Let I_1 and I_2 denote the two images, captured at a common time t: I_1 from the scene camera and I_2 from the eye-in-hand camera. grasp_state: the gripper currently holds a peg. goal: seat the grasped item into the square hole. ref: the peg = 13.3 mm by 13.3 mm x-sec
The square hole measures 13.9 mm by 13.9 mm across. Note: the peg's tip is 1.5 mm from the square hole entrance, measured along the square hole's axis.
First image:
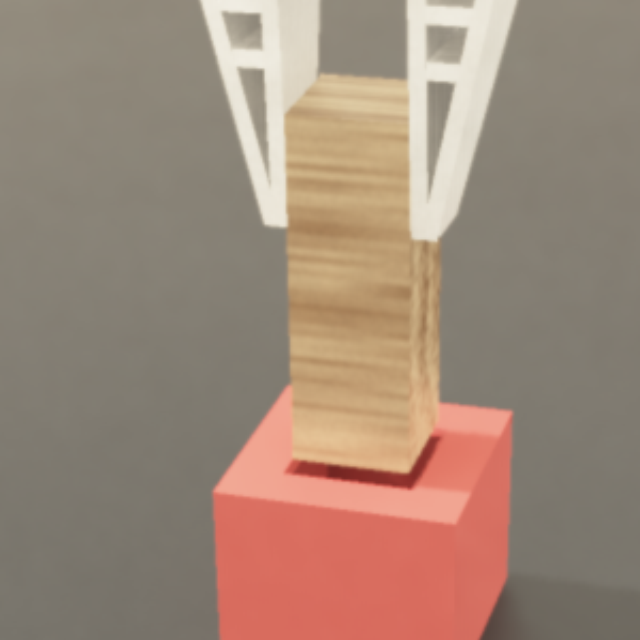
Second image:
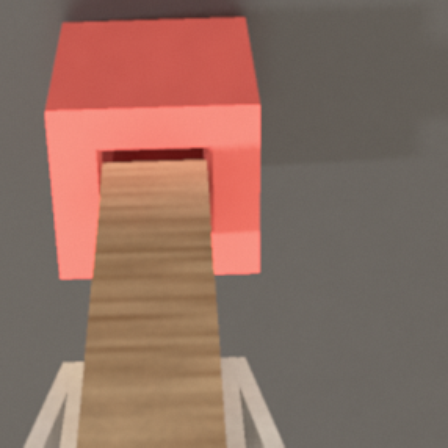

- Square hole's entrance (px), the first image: (366,451)
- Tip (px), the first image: (366,439)
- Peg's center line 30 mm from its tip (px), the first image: (364,187)
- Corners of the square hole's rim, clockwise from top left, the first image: (326,417), (441,431), (410,487), (290,471)
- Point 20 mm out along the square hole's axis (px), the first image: (366,287)
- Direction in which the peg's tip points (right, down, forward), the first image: [0.04, 0.86, 0.51]
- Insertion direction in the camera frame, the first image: [0.03, 0.86, 0.51]
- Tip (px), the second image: (156,203)
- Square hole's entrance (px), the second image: (156,195)
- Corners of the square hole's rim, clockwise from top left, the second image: (101,153), (207,150), (209,235), (106,238)
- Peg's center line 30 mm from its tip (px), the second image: (154,407)
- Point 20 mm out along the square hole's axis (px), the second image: (155,315)
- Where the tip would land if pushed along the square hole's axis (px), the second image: (156,195)
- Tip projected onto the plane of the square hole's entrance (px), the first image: (366,451)
